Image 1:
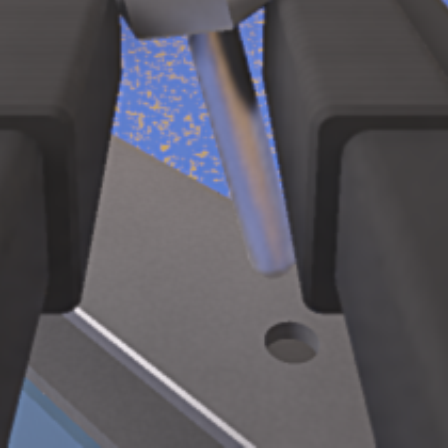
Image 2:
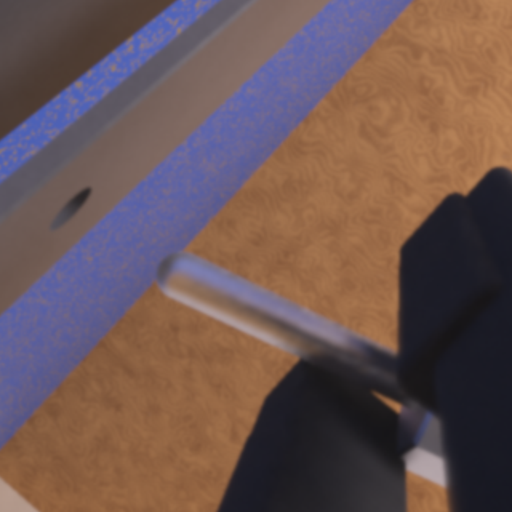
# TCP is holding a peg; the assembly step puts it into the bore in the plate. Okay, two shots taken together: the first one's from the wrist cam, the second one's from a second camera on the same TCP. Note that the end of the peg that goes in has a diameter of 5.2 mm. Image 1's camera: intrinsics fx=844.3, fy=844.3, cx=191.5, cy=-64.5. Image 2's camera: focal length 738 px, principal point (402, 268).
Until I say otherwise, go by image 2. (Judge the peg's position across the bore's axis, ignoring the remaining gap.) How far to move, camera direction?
2.7 mm away from the camera.

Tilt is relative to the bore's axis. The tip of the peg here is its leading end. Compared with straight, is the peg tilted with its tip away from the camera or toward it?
It's tilted with its tip away from the camera.

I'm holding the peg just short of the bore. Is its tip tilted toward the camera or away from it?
Away from the camera.

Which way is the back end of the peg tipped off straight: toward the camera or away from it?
The back end is tipped toward the camera.

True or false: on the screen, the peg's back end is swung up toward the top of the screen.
True

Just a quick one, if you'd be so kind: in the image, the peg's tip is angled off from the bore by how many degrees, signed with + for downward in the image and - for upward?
+13°

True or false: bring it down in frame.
True

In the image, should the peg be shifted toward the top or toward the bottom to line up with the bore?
Toward the bottom

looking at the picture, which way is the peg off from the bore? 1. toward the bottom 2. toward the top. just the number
2
